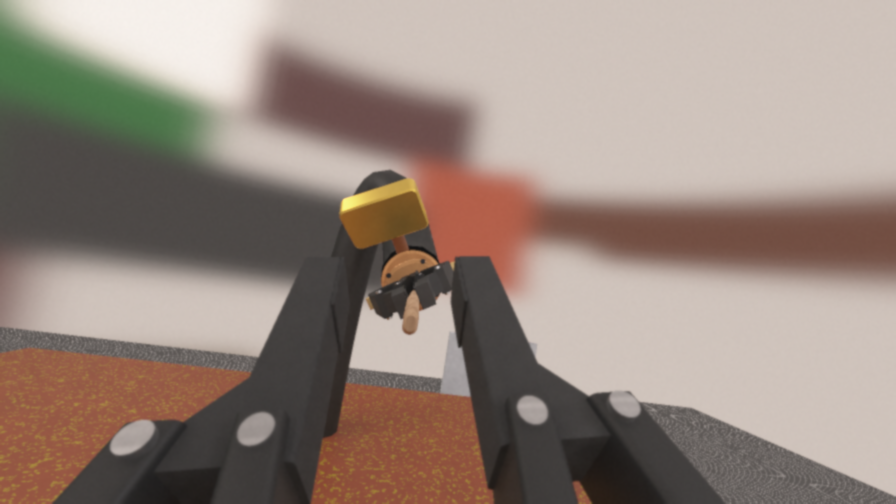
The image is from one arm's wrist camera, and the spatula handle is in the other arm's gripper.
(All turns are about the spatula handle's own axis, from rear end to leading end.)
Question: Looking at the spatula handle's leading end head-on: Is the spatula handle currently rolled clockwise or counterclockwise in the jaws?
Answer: Clockwise
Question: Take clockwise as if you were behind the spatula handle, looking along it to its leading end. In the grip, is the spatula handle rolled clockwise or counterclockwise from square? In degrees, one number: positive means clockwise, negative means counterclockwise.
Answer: -31.7
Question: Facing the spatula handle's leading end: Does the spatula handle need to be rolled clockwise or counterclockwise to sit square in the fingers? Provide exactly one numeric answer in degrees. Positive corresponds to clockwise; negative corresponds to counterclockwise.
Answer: -31.7
